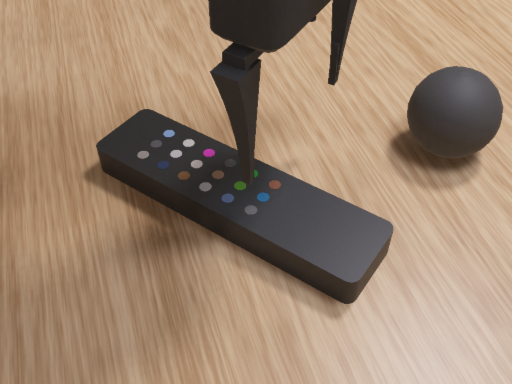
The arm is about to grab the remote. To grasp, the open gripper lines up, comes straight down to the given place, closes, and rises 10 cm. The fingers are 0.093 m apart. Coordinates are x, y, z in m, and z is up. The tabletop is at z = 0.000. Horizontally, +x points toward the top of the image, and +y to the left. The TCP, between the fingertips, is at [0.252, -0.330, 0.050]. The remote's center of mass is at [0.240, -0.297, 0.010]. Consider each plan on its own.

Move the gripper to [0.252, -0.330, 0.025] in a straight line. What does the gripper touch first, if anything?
Nothing

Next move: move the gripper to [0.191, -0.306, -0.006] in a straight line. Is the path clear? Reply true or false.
false

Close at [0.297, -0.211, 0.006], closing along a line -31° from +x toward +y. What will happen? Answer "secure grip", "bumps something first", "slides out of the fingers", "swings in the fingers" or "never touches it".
never touches it

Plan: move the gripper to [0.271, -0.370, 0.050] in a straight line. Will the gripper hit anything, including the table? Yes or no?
No

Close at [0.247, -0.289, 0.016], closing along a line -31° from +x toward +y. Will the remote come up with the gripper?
Yes

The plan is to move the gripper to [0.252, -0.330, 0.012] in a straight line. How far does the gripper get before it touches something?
About 0.031 m
